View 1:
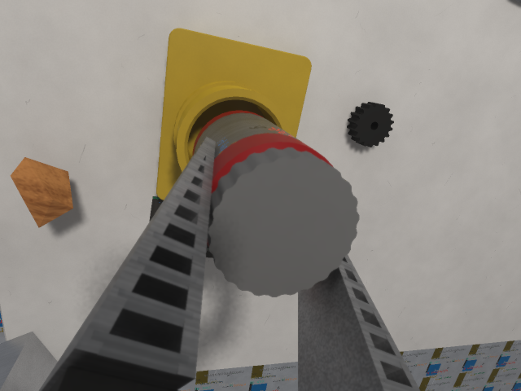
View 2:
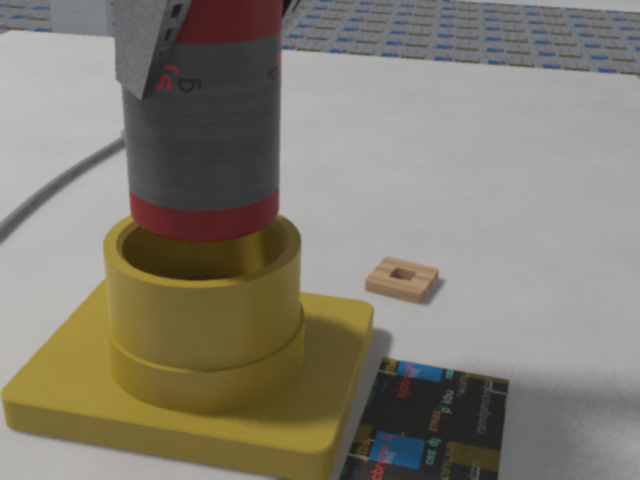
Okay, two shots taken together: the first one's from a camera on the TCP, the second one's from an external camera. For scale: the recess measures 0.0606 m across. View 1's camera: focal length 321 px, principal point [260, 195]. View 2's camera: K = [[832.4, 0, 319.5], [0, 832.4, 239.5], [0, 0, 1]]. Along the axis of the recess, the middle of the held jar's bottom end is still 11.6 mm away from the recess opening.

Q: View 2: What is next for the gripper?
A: It's lined up and straight, so guide it straight in.
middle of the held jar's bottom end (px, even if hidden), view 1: [238, 156]
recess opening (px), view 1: [236, 149]
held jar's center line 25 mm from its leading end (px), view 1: [246, 168]
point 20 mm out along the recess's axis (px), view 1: [241, 157]
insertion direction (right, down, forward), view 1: [-0.23, -0.37, 0.90]
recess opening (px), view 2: [203, 238]
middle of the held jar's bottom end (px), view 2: [205, 211]
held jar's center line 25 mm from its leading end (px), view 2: [203, 148]
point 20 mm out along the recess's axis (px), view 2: [201, 190]
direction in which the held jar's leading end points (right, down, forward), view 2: [-0.04, 0.90, 0.44]
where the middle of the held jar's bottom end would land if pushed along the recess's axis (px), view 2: [206, 239]
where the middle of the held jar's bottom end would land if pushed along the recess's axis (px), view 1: [235, 151]
